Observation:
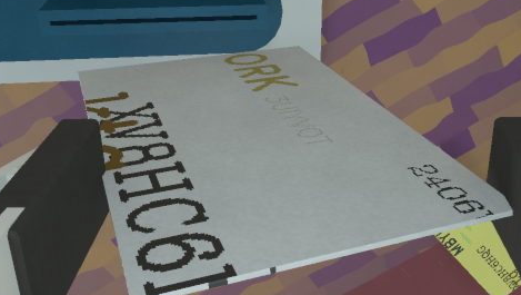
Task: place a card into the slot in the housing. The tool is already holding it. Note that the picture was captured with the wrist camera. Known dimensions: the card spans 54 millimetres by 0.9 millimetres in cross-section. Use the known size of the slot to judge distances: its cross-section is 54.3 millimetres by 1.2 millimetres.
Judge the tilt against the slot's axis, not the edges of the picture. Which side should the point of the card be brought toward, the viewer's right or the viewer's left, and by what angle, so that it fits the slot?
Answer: The viewer's right, 13°
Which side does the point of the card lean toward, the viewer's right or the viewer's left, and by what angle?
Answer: The viewer's left, 13°
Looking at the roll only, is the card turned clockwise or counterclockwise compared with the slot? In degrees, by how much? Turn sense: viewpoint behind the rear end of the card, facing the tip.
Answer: Counterclockwise, 1°
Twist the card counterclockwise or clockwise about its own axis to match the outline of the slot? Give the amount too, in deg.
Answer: Clockwise, 1°
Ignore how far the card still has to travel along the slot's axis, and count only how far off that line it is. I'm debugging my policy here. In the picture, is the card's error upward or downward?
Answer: Downward
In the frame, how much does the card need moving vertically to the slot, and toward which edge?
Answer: 4 mm, toward the top edge
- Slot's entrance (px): (156, 20)
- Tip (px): (194, 59)
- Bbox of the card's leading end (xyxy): [84, 46, 293, 74]
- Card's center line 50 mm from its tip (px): (259, 140)
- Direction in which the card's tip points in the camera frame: [-0.37, -0.37, 0.85]
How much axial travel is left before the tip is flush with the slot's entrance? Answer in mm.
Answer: Unclear from nearly end-on: roughly 8 to 27 mm. A side view would settle it.
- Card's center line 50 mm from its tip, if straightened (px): (197, 148)
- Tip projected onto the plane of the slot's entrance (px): (194, 34)
